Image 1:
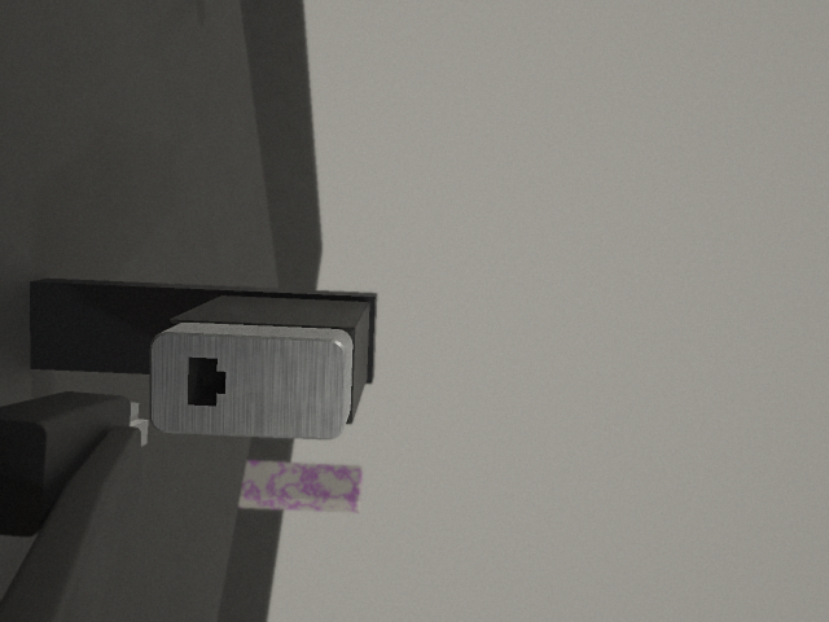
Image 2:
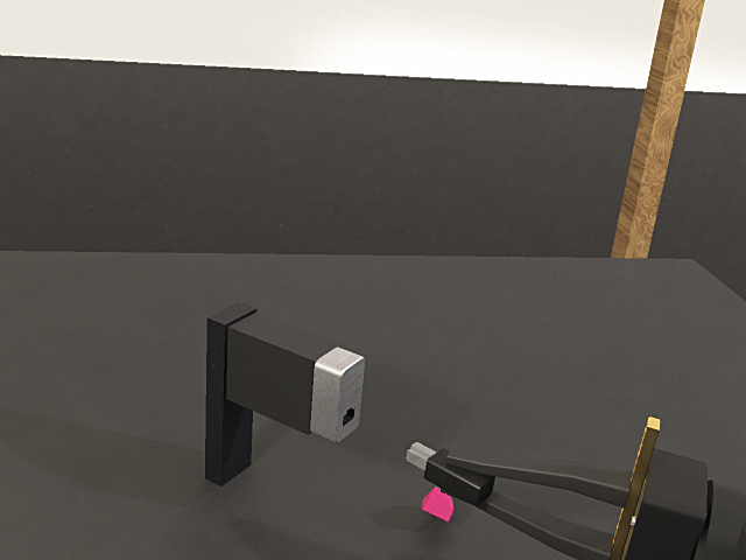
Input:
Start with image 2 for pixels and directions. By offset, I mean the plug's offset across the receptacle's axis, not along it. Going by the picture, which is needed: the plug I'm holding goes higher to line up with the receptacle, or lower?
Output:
higher
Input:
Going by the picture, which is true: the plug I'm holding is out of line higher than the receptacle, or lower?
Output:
lower
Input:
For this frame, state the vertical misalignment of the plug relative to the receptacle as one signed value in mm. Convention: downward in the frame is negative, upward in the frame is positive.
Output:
-4 mm
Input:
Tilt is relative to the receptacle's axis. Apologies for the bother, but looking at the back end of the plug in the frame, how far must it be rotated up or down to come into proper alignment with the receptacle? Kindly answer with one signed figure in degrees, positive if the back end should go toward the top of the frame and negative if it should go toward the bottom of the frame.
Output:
+5°
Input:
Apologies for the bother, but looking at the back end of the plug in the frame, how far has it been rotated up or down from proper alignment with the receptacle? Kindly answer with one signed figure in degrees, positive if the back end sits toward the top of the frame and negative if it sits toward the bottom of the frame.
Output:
-5°
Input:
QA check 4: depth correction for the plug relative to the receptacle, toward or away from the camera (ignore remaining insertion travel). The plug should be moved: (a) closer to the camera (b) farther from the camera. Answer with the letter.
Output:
a
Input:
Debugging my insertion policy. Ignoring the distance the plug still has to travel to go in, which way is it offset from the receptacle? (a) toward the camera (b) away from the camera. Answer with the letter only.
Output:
b
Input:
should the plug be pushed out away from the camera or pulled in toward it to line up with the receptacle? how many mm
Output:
pulled in toward the camera, 5 mm
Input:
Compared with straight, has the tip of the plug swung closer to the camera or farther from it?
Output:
farther
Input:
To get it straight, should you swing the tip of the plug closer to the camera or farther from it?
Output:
closer
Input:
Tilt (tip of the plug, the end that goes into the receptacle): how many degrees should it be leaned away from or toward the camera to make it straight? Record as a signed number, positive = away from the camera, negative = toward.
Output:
-4°
